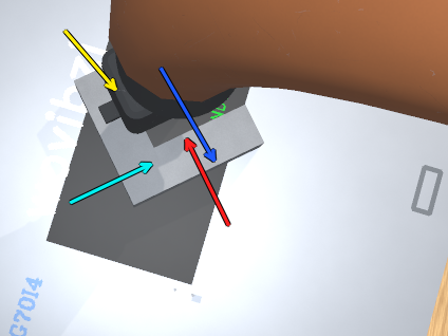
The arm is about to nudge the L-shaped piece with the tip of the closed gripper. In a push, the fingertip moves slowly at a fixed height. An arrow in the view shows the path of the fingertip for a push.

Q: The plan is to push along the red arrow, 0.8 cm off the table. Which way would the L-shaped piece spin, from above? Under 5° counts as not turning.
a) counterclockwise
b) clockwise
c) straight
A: a
